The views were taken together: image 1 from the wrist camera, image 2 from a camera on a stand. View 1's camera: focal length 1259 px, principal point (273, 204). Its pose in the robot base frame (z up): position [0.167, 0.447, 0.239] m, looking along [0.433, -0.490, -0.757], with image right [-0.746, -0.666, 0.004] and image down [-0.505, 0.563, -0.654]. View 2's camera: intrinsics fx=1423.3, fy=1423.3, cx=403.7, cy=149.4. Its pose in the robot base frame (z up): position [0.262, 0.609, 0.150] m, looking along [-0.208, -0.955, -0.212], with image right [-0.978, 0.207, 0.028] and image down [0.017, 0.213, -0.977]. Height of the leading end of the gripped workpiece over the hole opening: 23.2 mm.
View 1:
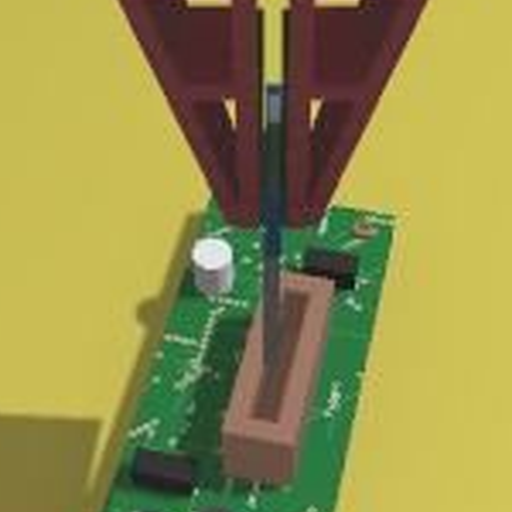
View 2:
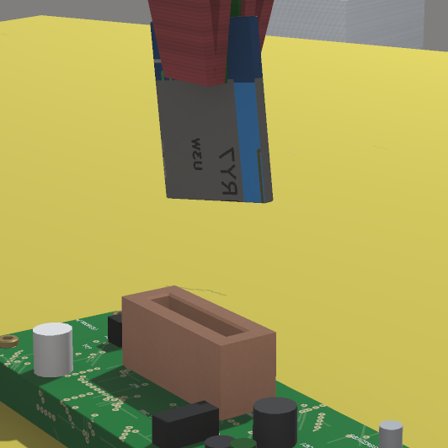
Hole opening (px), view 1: (280, 352)
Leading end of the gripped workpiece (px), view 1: (270, 304)
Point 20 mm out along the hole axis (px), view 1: (281, 279)
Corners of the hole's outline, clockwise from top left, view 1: (284, 288), (309, 293), (276, 421), (249, 416)
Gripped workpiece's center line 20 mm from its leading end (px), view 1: (272, 204)
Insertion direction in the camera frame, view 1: [0.00, 0.65, 0.76]
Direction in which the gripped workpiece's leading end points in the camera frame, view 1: [-0.02, 0.75, 0.66]
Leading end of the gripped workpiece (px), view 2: (218, 199)
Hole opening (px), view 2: (196, 313)
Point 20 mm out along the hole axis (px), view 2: (196, 208)
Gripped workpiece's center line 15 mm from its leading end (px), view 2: (211, 115)
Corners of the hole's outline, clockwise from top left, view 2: (148, 297), (168, 293), (247, 330), (226, 335)
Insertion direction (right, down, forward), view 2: [-0.03, 0.98, 0.21]
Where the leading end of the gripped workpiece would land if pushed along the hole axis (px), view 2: (218, 324)
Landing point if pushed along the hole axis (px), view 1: (269, 389)
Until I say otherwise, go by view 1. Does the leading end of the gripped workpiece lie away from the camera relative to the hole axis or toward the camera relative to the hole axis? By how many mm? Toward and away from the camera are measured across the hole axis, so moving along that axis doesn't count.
Toward, 7.3 mm
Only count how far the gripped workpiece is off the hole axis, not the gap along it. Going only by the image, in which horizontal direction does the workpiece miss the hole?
Leftward
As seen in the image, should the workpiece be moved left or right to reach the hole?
Right
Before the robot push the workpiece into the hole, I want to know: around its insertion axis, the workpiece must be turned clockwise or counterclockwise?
Clockwise
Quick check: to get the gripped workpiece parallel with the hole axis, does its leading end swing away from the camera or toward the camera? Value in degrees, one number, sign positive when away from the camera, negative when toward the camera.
8
